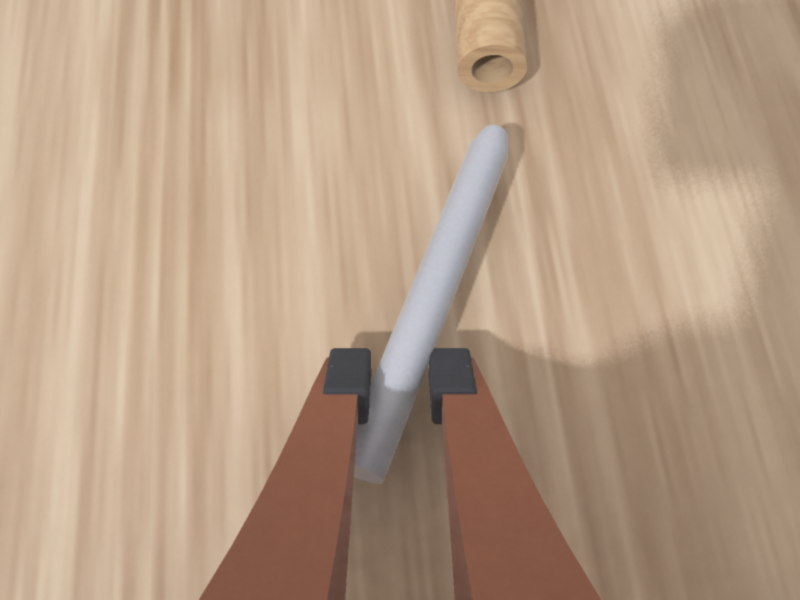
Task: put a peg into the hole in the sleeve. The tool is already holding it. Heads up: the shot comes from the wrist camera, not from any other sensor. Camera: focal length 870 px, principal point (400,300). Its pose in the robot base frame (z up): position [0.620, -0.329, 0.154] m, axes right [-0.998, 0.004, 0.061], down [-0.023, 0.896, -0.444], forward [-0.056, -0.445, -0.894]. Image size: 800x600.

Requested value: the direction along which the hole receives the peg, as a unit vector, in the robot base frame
[0.00, -1.00, 0.00]
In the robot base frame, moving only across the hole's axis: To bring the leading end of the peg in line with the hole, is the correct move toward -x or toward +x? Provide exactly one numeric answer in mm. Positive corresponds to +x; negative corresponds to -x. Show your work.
Move to the right ≈ 0.2 mm, along [-0.98, 0.00, 0.20]
Move away from the viewer ≈ 2.1 mm, along [-0.20, 0.00, -0.98]
x: 0.2 × -0.98 + 2.1 × -0.2 = -0.6 mm
=> -0.6
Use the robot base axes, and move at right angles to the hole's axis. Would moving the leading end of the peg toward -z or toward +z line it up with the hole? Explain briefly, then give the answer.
Move to the right ≈ 0.2 mm, along [-0.98, 0.00, 0.20]
Move away from the viewer ≈ 2.1 mm, along [-0.20, 0.00, -0.98]
z: 0.2 × 0.2 + 2.1 × -0.98 = -2.0 mm
=> -z
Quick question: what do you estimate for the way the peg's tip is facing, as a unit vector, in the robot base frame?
[-0.35, -0.94, 0.01]
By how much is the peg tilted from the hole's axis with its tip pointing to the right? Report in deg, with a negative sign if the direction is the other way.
+20
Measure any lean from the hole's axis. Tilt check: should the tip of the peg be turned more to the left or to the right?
left
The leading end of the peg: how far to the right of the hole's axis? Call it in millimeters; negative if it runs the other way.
-0.2
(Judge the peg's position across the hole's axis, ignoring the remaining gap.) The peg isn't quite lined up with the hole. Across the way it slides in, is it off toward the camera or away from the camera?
toward
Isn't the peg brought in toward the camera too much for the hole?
Yes
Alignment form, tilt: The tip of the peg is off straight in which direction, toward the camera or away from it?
The tip is off straight by 4° away from the camera.
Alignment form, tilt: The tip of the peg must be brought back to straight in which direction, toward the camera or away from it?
The tip must be brought back 4° toward the camera.
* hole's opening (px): (492,69)
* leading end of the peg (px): (495,133)
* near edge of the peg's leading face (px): (495,125)
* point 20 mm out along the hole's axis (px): (496,141)
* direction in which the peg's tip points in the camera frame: [0.35, -0.83, 0.43]
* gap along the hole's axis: 19.3 mm
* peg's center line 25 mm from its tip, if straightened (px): (502,234)
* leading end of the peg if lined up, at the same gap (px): (496,139)
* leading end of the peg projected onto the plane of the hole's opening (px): (491,63)
